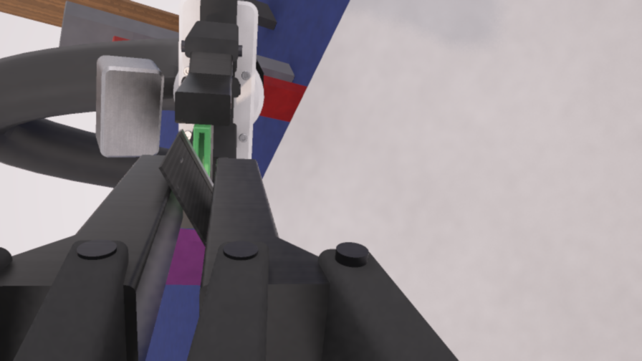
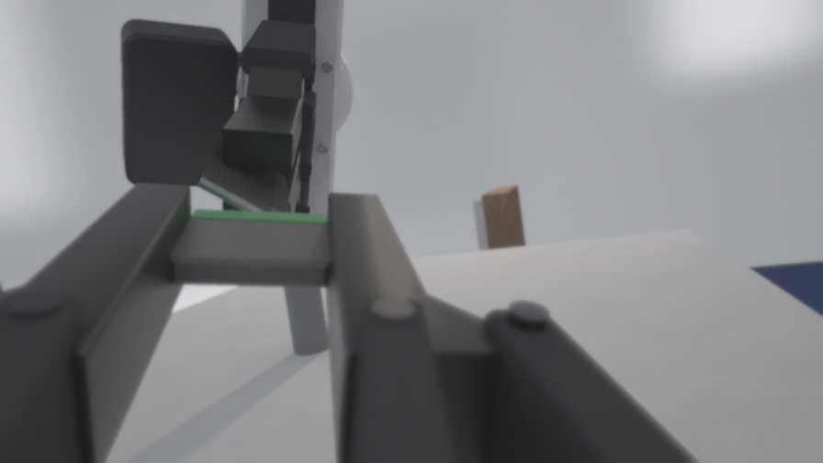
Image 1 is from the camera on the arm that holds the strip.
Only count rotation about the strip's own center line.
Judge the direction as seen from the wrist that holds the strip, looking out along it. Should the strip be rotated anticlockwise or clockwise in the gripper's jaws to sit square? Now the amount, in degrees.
Clockwise, 29°

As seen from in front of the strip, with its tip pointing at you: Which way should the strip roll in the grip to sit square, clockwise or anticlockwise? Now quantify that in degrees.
Anticlockwise, 29°

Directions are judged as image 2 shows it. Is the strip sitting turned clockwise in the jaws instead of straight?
Yes
